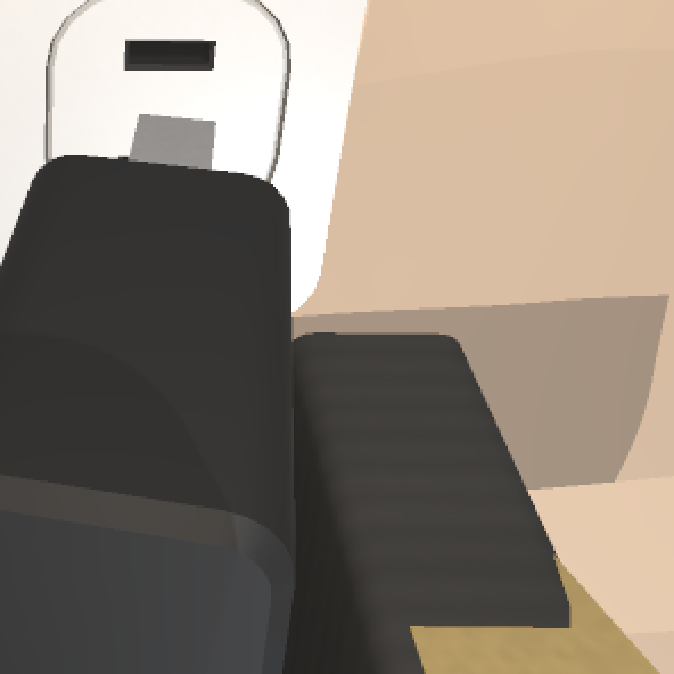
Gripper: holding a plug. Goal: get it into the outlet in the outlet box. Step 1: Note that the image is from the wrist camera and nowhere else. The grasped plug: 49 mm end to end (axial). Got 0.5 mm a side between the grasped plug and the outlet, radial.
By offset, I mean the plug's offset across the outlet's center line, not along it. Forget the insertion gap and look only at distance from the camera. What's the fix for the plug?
Move it toward the camera.
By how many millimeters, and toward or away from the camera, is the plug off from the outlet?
1 mm away from the camera.
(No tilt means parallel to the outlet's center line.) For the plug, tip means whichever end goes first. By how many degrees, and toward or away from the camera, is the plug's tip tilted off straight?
9 degrees, away from the camera.
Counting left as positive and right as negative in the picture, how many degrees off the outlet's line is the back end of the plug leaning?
9°
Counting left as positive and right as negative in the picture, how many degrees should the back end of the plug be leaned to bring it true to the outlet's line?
-9°
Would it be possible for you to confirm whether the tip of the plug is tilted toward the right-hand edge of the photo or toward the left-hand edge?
It is tilted toward the right-hand edge.
